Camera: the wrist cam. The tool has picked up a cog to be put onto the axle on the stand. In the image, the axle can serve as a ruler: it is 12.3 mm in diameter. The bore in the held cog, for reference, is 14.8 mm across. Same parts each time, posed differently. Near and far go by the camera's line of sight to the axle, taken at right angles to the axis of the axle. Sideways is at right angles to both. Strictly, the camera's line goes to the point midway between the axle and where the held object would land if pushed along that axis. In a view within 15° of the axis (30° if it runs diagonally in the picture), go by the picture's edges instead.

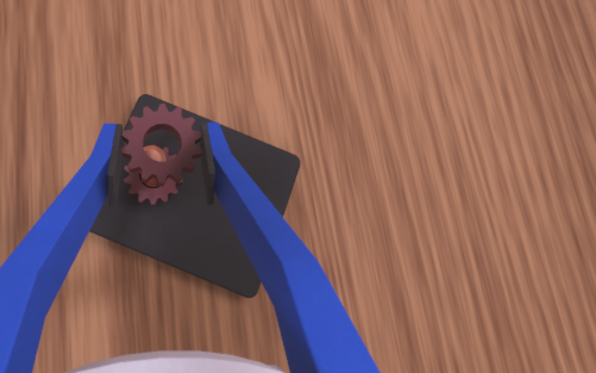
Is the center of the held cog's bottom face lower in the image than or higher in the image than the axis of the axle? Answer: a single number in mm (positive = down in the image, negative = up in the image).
-3.4
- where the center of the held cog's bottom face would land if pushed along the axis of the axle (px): (161, 151)

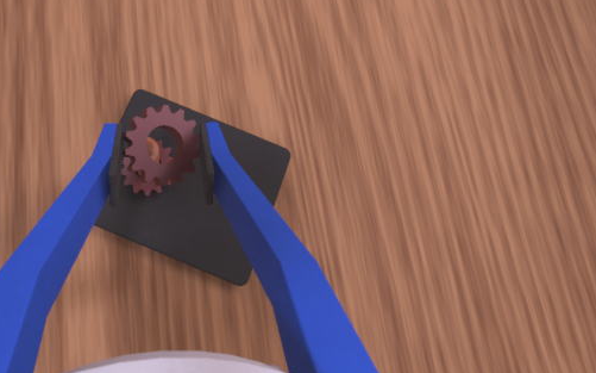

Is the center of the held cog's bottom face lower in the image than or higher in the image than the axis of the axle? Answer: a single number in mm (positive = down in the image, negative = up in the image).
+1.4
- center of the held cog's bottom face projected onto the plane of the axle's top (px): (159, 153)

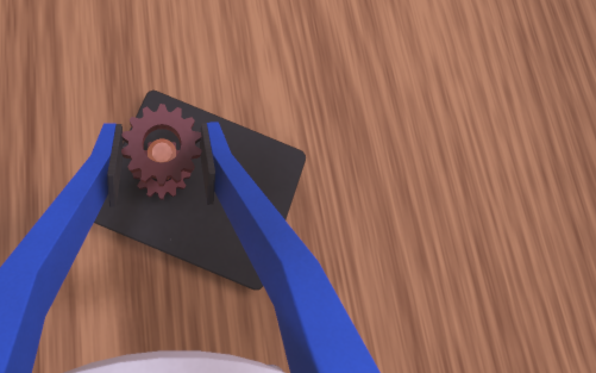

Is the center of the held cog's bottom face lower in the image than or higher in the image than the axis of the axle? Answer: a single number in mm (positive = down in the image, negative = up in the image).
0.0
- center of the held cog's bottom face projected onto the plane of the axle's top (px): (161, 152)

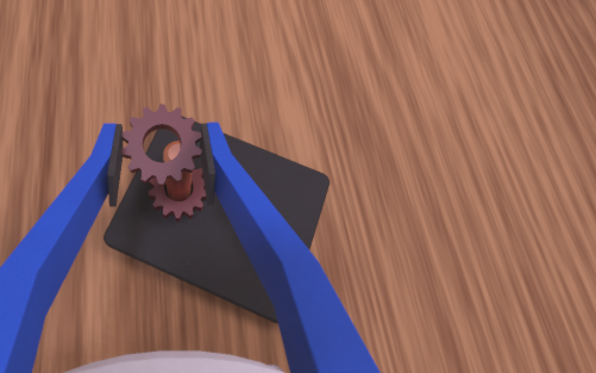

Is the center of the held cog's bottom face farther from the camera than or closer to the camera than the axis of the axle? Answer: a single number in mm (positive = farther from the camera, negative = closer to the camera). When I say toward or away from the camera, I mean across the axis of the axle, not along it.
+0.7
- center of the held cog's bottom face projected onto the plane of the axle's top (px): (162, 152)

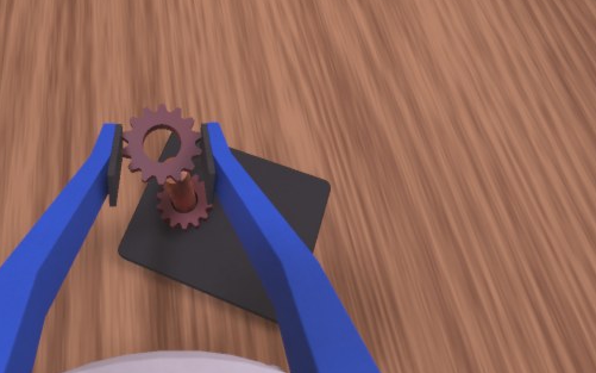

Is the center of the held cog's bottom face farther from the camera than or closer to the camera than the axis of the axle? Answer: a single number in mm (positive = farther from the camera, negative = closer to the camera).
+0.8
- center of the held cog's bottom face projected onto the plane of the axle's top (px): (169, 168)

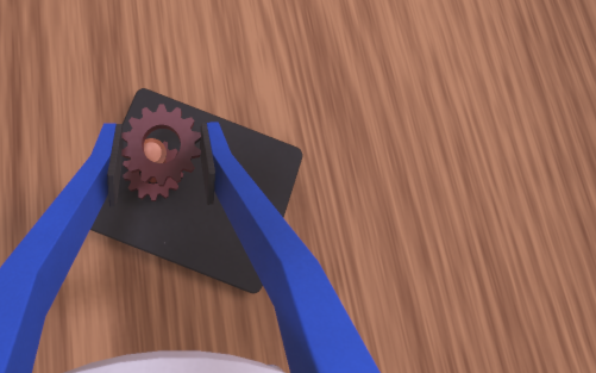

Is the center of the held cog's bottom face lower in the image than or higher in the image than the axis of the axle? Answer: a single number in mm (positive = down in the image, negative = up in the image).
-1.8
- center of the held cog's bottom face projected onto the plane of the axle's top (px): (162, 148)

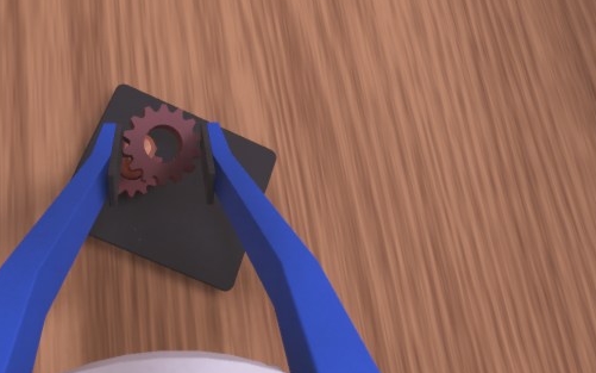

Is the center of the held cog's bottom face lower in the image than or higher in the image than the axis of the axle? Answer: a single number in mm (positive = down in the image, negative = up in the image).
+0.3
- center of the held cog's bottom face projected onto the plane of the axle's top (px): (158, 148)

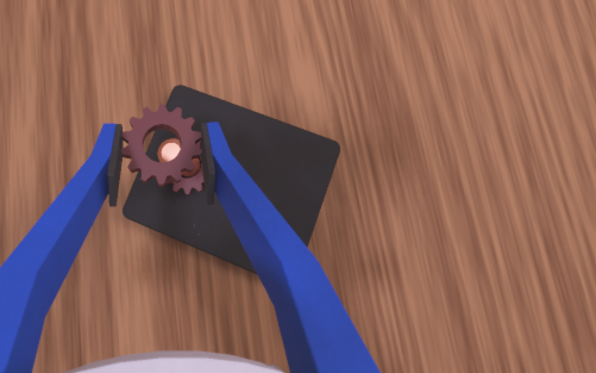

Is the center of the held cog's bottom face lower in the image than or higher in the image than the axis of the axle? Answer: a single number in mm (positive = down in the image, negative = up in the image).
-0.8
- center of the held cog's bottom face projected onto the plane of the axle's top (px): (167, 150)
